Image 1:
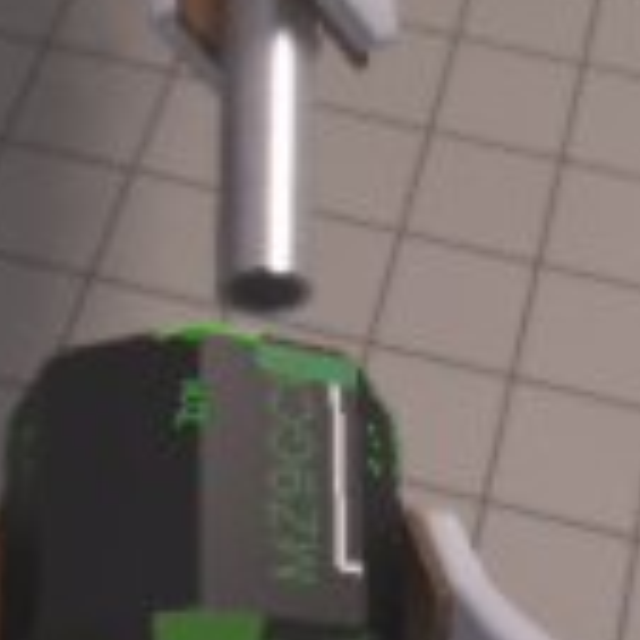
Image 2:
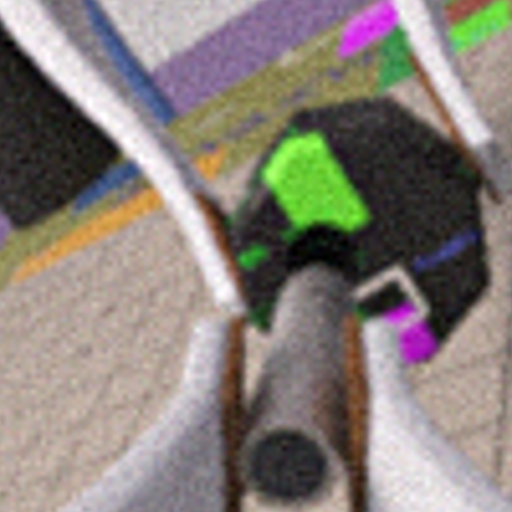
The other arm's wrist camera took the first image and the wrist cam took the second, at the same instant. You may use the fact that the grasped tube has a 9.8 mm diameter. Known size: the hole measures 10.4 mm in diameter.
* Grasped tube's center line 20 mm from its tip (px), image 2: [307, 361]
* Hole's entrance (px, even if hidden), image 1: [247, 394]
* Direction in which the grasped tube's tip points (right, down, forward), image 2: [0.05, -0.39, 0.92]
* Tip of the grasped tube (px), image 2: [318, 305]
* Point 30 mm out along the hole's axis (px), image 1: [244, 120]
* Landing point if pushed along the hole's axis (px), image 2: [320, 277]

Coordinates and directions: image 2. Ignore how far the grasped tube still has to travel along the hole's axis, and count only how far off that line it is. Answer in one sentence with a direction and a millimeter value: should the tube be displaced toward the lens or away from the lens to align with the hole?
It should be displaced 2.9 mm toward the lens.

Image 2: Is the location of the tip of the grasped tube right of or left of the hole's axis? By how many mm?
0.1 mm left
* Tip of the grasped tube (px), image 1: [263, 292]
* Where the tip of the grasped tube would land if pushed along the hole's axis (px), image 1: [265, 404]
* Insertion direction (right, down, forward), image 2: [0.01, -0.39, 0.92]
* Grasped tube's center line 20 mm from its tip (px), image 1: [267, 114]
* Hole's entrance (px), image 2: [322, 257]
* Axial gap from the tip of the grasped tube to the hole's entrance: 12.0 mm
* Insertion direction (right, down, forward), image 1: [0.01, 0.96, -0.26]

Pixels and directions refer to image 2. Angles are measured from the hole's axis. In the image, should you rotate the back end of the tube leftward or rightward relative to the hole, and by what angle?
Rightward, 2°

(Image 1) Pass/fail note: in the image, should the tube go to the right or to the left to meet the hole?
To the left

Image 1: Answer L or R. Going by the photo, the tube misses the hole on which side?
R
